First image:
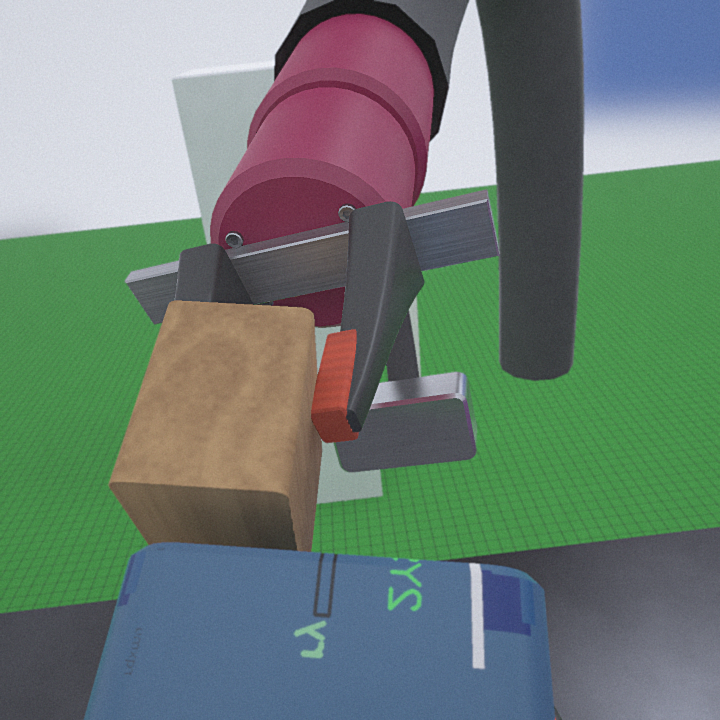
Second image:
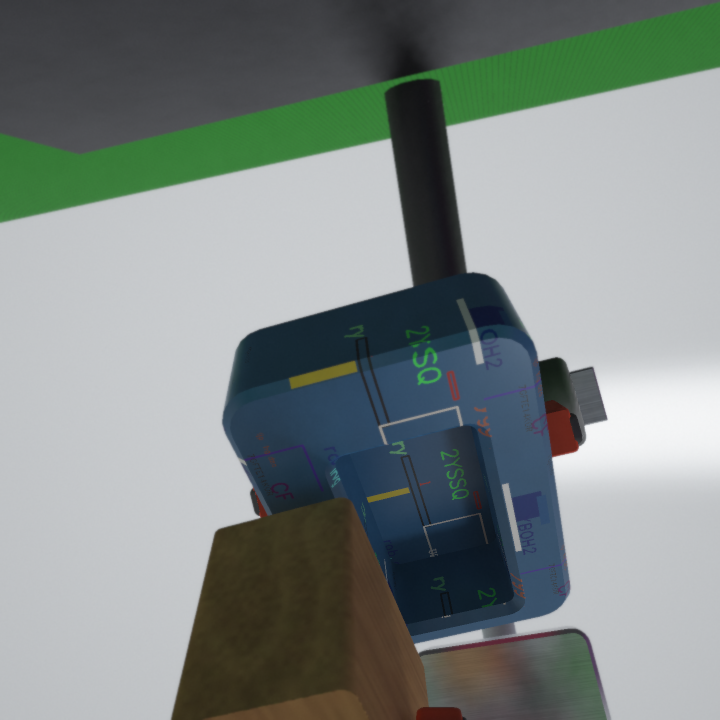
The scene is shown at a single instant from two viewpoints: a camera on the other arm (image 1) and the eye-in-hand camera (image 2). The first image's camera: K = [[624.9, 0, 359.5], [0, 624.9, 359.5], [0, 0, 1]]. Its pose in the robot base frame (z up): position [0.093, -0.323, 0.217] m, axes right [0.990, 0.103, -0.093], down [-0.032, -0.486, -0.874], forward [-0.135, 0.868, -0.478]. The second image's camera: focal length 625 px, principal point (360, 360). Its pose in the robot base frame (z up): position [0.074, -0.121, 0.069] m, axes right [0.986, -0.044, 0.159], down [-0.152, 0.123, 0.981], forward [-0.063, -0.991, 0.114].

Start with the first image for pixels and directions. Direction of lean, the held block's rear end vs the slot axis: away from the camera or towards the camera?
away
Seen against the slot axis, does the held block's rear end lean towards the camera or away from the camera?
away
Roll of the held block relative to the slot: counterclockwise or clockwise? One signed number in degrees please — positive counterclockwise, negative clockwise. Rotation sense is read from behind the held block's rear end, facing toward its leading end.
+2
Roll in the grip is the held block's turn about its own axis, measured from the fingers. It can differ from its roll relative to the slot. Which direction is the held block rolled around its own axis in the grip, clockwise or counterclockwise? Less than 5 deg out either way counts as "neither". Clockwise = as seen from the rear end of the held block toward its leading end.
counterclockwise
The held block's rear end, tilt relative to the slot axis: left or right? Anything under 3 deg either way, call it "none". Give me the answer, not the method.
none
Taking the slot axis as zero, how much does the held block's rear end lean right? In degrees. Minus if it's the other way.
-1
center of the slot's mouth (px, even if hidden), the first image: (353, 611)
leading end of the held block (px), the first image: (224, 553)
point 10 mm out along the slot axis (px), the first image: (357, 555)
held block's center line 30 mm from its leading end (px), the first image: (251, 415)
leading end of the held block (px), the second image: (328, 607)
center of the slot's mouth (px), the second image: (434, 544)
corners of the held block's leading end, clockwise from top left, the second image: (210, 530), (349, 494), (426, 671), (311, 696)
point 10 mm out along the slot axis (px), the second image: (442, 584)
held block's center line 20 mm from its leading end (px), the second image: (326, 701)
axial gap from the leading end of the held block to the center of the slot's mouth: 8 mm
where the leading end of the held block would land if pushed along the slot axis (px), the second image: (327, 575)
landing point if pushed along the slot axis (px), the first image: (215, 598)
